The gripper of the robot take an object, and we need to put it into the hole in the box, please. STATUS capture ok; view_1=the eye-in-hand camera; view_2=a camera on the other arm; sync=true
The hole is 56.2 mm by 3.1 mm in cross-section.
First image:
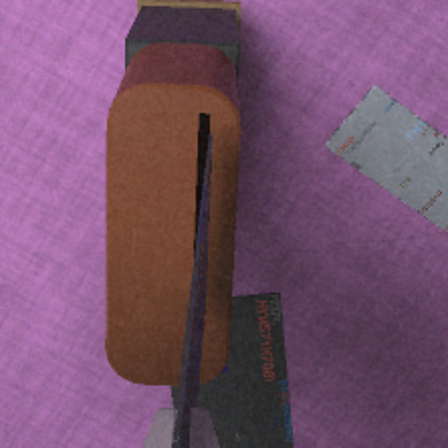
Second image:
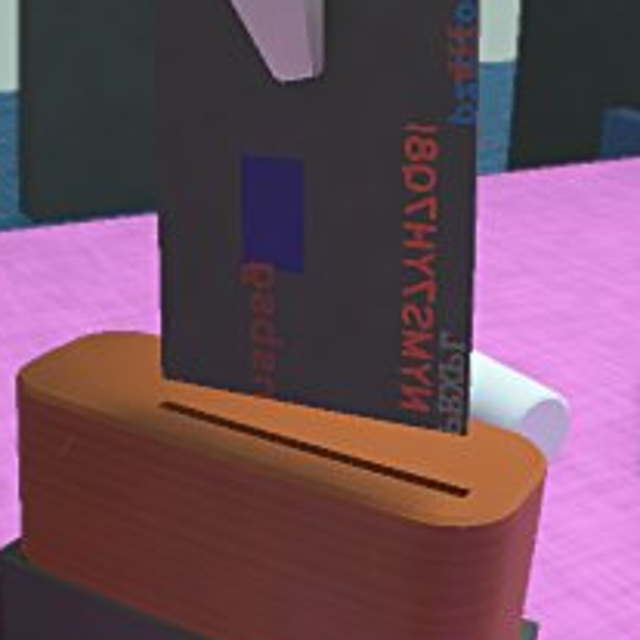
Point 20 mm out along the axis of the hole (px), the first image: [198, 256]
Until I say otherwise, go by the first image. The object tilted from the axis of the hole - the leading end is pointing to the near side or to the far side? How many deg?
4.9° to the near side
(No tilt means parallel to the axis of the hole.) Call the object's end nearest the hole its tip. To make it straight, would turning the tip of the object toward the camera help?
No
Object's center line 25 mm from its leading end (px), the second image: [306, 249]
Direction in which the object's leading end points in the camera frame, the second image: [0.02, 0.98, 0.19]
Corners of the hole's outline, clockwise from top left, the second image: [155, 406], [166, 400], [472, 490], [464, 498]
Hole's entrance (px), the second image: [305, 447]
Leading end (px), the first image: [207, 225]
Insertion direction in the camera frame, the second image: [-0.03, 0.96, 0.28]
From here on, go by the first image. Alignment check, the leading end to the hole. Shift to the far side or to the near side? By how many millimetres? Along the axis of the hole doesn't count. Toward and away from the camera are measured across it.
1 mm to the far side
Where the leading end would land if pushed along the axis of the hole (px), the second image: [302, 452]
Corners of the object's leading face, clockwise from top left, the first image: [209, 138], [212, 139], [206, 304], [202, 304]
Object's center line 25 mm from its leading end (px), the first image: [199, 301]
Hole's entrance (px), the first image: [200, 208]
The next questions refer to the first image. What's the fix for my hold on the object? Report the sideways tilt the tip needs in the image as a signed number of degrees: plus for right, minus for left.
-2.7°
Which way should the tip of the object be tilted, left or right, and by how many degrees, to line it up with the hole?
Left, 2.7 degrees
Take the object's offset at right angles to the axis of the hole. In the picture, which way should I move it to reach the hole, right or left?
left
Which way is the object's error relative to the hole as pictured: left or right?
Right
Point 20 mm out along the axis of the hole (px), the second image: [313, 331]
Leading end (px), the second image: [305, 406]
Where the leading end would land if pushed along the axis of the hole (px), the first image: [208, 207]
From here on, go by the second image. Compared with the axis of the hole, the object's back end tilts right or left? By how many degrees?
3.1° left
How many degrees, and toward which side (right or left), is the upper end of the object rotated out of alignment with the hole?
3.1° to the left
